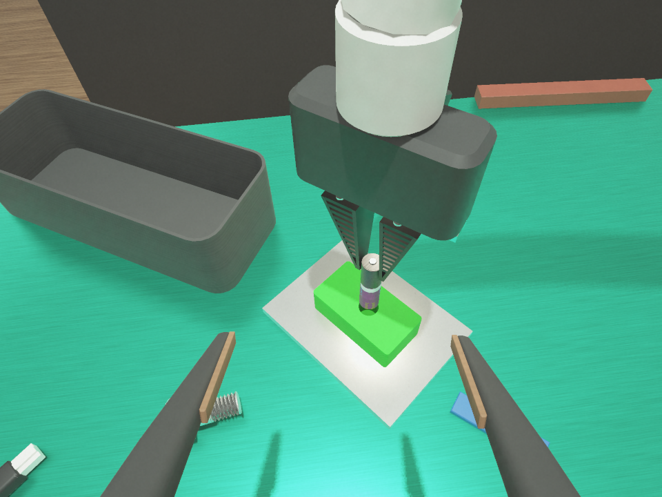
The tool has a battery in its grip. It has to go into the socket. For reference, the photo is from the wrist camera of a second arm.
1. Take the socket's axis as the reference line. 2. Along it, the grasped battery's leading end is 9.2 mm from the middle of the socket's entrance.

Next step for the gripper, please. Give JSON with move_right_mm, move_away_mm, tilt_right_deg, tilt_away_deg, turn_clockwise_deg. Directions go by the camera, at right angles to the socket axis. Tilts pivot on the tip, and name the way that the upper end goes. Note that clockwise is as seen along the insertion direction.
{"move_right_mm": 0.1, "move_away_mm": 0.2, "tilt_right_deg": 0, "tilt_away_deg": 0, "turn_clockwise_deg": 0}
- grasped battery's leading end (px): (368, 300)
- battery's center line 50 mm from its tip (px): (372, 262)
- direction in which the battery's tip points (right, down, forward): [0.02, 0.58, 0.81]
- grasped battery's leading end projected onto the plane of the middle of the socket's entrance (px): (368, 307)
